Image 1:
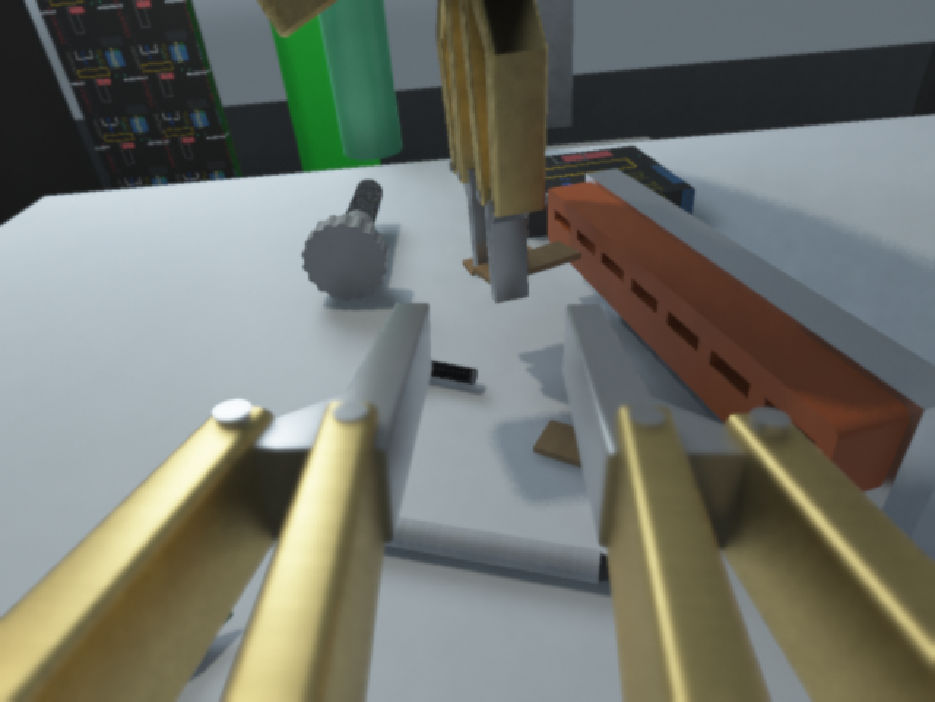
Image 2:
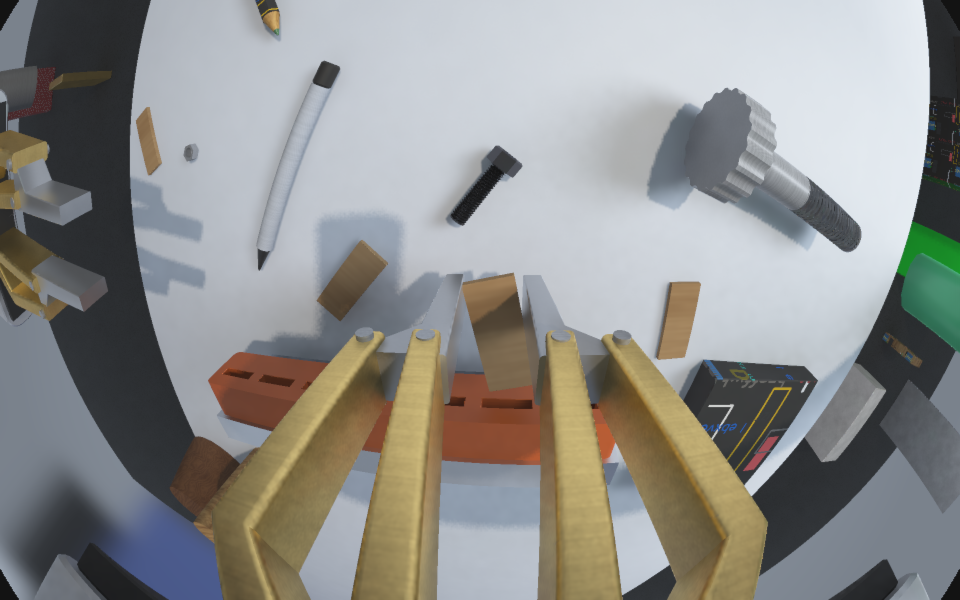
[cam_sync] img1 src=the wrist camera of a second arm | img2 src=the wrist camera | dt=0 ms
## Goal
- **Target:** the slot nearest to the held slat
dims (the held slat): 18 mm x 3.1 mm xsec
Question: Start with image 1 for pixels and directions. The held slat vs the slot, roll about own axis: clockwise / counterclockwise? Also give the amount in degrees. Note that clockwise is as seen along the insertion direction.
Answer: 2 deg counterclockwise
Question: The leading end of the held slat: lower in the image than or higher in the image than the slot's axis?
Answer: Lower
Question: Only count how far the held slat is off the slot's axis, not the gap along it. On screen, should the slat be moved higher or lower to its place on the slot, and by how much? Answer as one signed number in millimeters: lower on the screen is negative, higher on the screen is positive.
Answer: +1.8 mm
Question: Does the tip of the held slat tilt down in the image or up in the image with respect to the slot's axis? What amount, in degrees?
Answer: 6 deg up
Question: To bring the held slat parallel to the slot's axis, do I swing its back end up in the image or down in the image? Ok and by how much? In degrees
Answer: 6 deg up
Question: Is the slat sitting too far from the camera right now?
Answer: Yes
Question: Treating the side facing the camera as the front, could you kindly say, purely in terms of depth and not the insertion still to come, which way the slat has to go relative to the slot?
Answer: Toward the front
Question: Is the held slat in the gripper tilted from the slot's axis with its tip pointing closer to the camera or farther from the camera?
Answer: Farther
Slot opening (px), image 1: (585, 242)
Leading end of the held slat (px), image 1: (570, 249)
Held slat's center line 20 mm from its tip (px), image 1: (533, 260)
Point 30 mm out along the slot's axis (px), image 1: (524, 254)
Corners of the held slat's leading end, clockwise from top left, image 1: (558, 240), (581, 252), (581, 258), (559, 246)
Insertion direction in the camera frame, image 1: [0.96, -0.21, 0.18]
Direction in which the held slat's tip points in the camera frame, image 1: [0.88, -0.32, 0.35]
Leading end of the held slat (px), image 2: (511, 386)
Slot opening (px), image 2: (506, 403)
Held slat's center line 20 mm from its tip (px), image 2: (502, 344)
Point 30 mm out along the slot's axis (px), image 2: (509, 341)
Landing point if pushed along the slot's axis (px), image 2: (511, 398)
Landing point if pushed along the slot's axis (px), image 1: (583, 246)
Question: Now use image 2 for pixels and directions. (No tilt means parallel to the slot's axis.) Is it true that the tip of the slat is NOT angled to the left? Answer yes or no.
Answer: yes
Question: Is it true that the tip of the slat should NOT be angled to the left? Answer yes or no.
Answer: no
